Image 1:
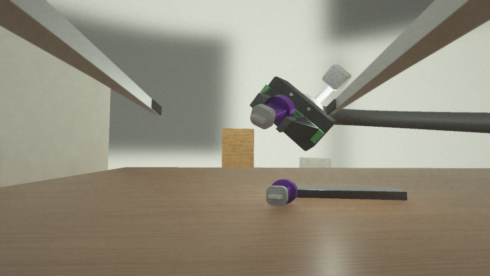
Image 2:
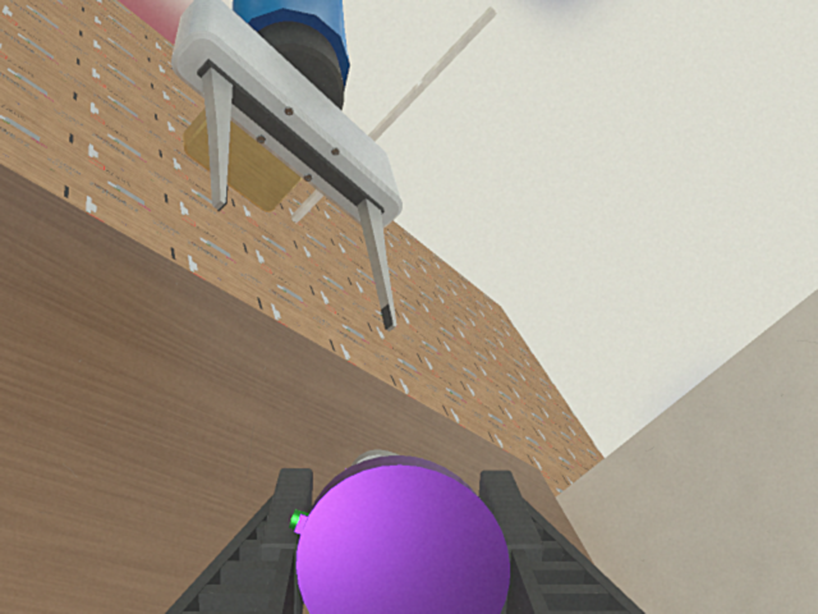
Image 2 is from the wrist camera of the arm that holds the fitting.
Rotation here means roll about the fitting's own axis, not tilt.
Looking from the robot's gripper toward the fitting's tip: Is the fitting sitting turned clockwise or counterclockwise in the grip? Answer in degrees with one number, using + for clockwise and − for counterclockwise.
+18

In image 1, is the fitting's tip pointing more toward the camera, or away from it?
Toward

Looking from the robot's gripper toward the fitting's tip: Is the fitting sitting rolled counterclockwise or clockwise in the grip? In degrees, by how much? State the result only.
Clockwise, 18°

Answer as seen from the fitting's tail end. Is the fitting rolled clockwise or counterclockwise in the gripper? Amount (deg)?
Clockwise, 18°
